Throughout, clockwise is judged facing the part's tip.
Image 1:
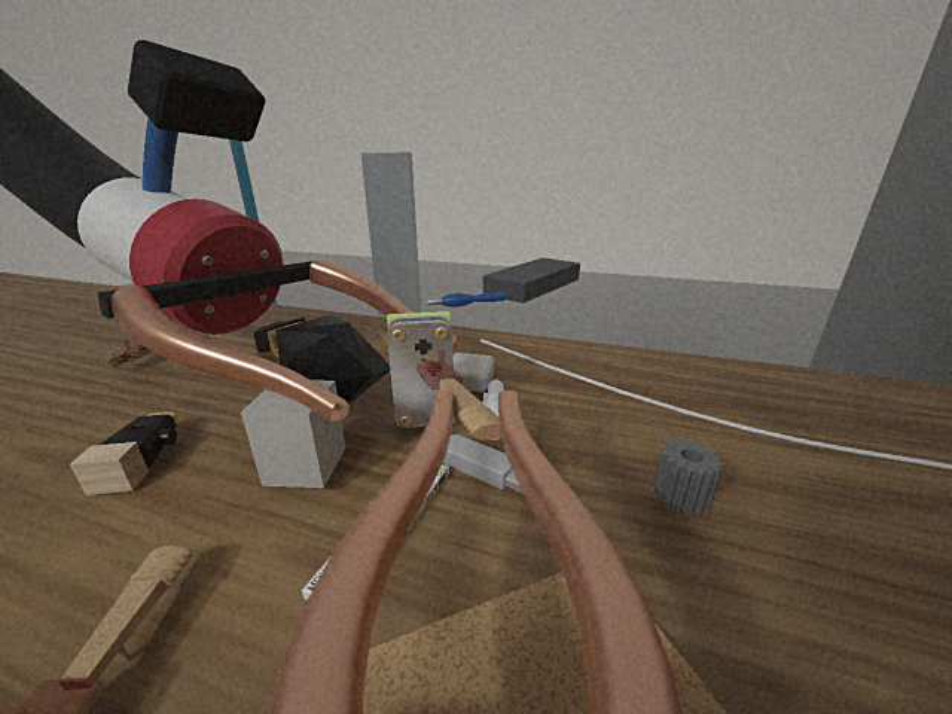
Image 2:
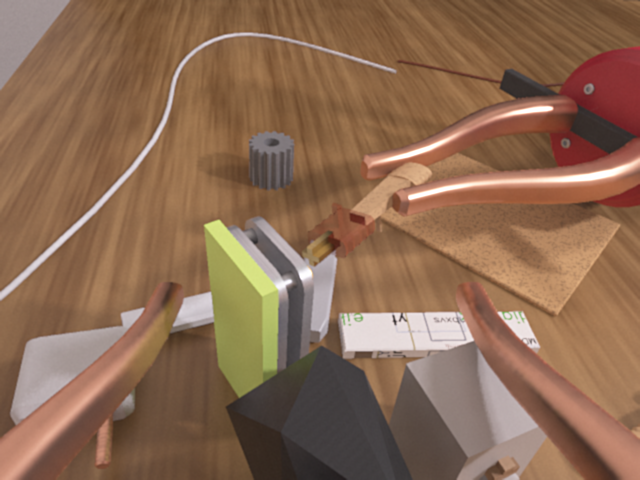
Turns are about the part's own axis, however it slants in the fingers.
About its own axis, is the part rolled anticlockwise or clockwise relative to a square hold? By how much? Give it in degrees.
12 degrees anticlockwise
